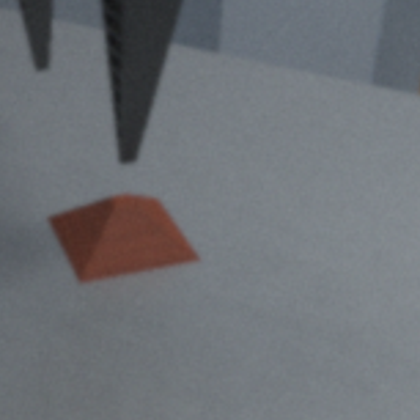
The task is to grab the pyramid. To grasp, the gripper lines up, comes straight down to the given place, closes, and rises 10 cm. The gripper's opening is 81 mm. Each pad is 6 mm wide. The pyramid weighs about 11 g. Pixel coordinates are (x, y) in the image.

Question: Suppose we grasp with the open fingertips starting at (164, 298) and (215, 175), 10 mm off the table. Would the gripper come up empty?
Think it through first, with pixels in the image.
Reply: Way in: clear.
Between the pads: nothing. They close 6 mm short of it.
Answer: Yes.
